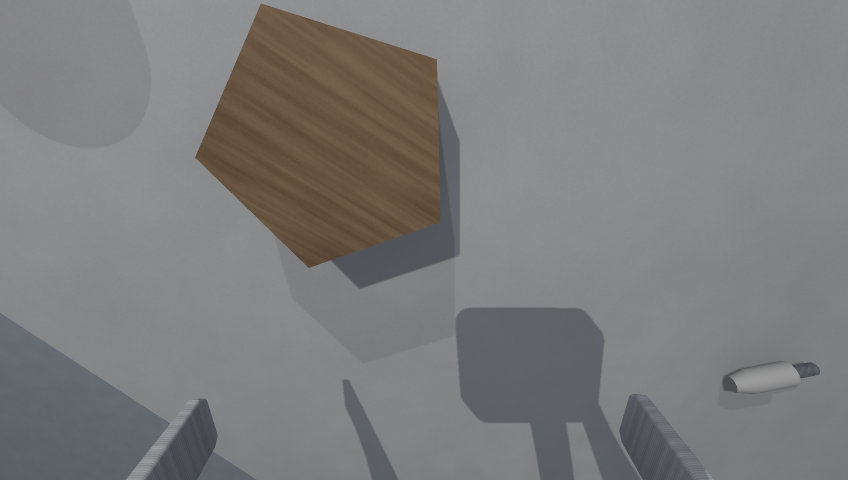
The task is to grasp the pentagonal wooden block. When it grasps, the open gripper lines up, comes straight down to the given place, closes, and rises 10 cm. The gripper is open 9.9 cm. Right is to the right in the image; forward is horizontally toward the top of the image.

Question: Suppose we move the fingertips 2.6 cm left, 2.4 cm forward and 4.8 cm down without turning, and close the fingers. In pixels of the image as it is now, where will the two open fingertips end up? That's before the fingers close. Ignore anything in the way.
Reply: (190, 244) and (488, 243)

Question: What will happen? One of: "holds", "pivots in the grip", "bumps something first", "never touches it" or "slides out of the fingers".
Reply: slides out of the fingers
